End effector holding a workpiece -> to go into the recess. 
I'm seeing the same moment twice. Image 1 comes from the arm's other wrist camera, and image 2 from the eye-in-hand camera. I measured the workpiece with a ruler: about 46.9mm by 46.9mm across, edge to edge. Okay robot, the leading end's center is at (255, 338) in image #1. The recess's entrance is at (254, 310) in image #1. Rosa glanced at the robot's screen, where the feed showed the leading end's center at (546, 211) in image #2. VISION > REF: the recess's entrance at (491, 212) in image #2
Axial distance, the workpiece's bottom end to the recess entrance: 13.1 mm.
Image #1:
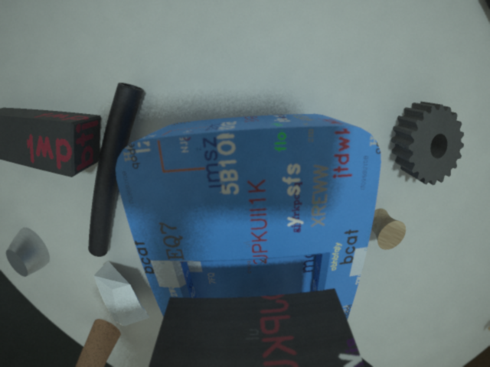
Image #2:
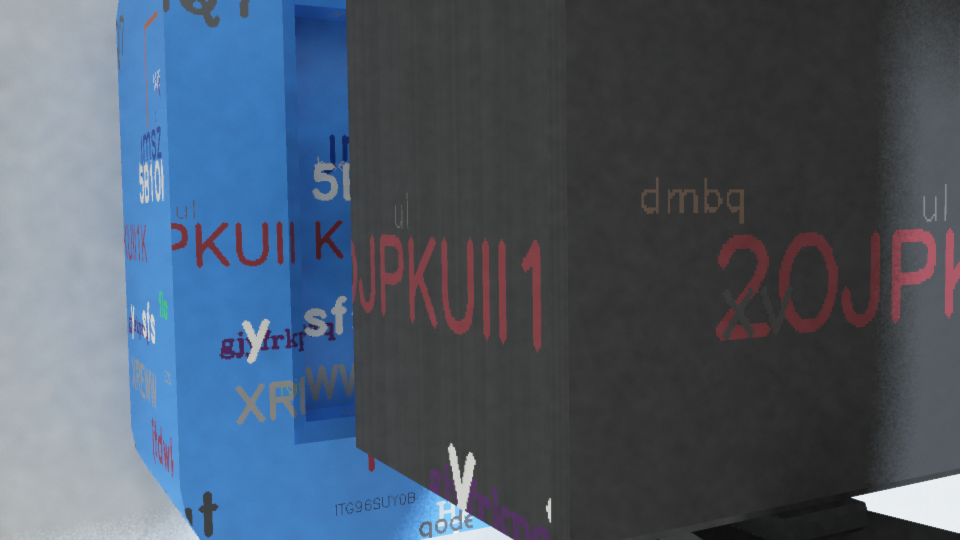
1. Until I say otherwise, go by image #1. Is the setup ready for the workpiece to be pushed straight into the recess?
Yes. It's lined up and straight, so slide it straight in.
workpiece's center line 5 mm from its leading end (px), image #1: (255, 350)
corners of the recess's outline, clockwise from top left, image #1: (178, 265), (324, 257), (310, 337), (203, 342)
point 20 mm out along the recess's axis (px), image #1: (255, 355)
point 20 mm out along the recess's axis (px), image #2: (582, 210)
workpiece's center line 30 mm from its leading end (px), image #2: (735, 208)
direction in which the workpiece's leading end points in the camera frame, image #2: [-0.47, -0.05, 0.88]
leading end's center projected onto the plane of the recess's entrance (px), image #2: (490, 212)
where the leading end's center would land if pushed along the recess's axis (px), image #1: (254, 310)
